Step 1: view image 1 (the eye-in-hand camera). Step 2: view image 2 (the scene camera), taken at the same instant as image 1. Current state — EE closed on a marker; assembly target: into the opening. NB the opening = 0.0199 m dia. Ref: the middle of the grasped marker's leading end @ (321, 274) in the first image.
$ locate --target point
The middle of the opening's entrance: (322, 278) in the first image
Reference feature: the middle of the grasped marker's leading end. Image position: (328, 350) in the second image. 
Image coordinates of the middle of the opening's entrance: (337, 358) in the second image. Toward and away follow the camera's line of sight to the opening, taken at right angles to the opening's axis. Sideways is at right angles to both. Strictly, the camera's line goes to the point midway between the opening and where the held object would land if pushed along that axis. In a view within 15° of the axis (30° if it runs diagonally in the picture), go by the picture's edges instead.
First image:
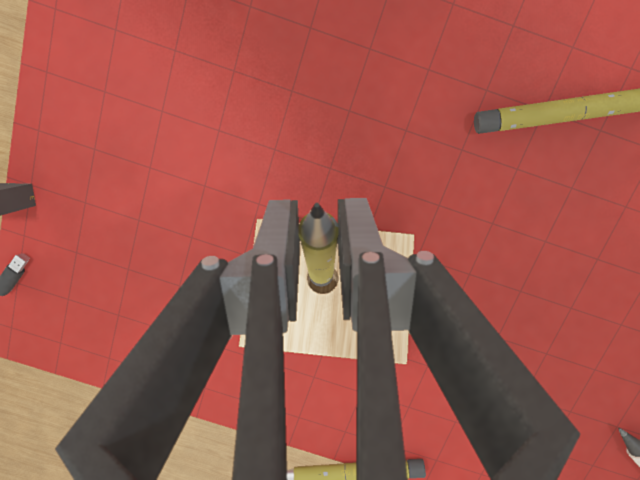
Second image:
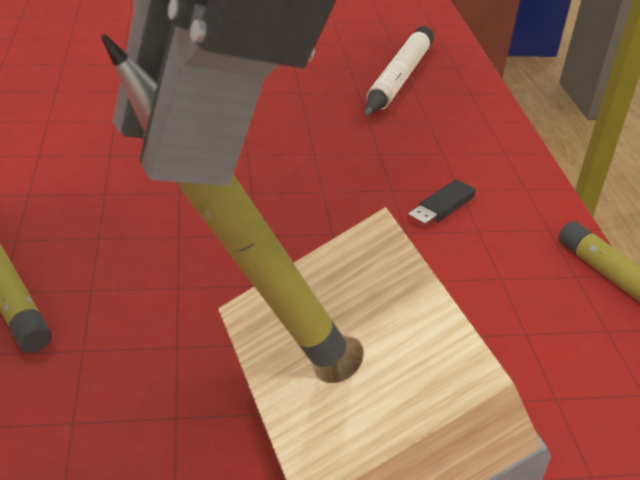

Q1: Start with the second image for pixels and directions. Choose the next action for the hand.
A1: It's lined up and straight, so guide it straight in.
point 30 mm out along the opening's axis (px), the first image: (322, 271)
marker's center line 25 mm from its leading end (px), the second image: (300, 311)
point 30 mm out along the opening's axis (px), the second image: (304, 311)
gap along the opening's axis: 7.5 mm
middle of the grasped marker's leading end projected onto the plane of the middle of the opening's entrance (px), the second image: (336, 361)
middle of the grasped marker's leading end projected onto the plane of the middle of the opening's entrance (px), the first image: (321, 276)
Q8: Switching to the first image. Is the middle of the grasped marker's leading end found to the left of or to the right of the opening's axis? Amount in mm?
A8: 0.9 mm left
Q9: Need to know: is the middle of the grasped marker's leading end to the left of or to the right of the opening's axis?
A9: left
